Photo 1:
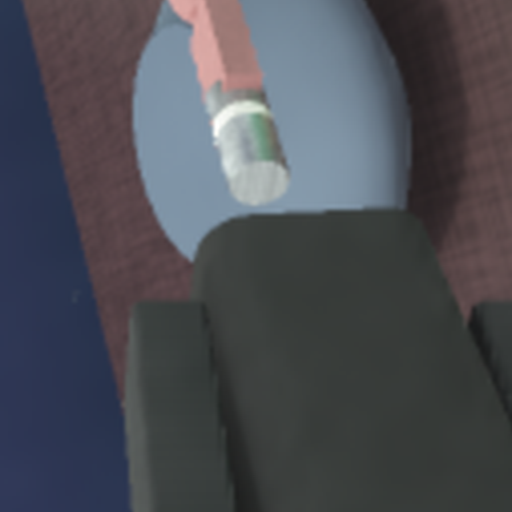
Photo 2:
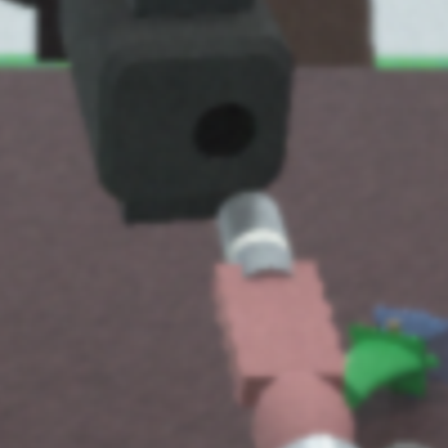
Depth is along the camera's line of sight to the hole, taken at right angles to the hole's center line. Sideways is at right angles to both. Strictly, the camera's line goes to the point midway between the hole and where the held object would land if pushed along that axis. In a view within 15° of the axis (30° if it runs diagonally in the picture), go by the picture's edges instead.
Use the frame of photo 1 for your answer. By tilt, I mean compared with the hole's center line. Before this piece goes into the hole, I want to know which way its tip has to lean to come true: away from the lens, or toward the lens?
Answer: Toward the lens
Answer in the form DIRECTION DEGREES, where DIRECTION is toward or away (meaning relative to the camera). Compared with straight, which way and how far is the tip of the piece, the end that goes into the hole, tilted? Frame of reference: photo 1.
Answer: away 3
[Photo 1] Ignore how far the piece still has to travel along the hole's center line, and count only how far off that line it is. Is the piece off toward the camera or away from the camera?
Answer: toward the camera
